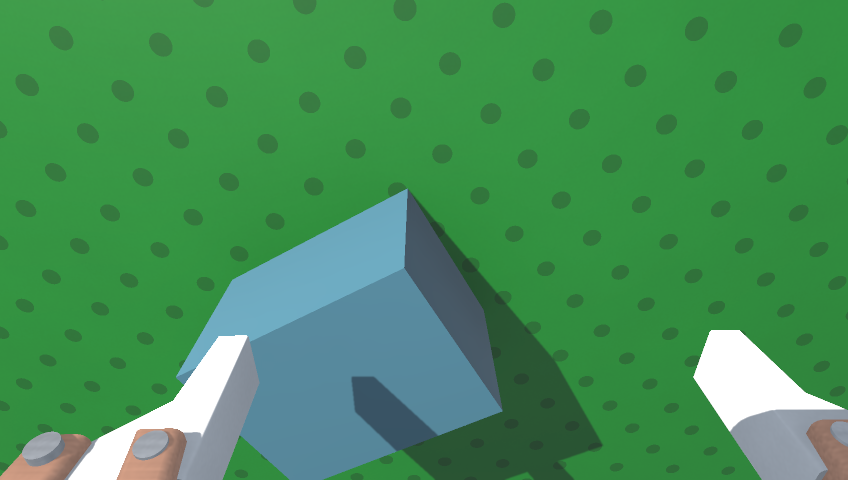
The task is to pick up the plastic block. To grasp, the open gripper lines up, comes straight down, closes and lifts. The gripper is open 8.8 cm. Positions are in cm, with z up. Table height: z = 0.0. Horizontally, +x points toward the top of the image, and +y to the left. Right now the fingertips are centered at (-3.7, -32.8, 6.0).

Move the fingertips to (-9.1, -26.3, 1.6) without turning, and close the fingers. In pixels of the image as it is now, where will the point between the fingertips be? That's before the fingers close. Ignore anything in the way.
(254, 386)

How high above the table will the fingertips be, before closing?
1.6 cm

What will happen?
A finger hits the plastic block on the way in.
